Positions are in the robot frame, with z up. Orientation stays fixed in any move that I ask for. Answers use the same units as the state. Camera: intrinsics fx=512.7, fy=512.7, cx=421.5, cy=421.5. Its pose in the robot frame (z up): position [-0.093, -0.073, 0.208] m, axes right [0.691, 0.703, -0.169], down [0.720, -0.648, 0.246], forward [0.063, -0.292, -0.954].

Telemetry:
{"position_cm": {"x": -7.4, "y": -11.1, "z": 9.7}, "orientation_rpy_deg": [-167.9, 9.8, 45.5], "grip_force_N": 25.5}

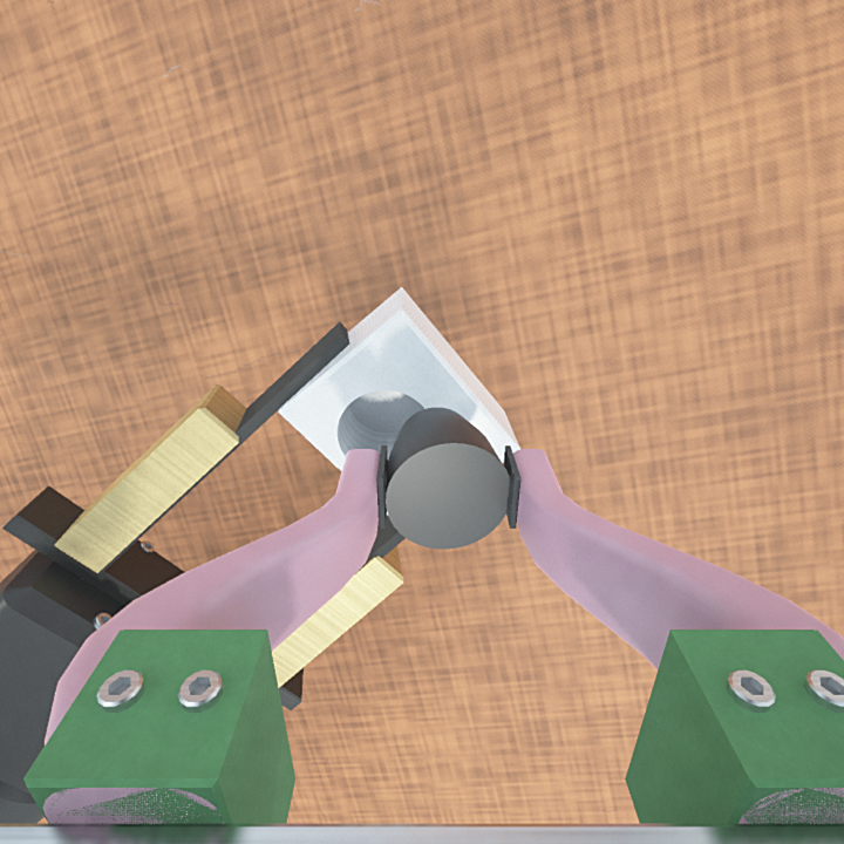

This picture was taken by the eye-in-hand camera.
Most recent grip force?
25.5 N
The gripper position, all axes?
{"x": -7.4, "y": -11.1, "z": 9.7}
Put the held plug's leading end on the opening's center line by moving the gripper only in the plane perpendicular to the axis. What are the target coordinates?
{"x": -8.2, "y": -12.1, "z": 9.9}
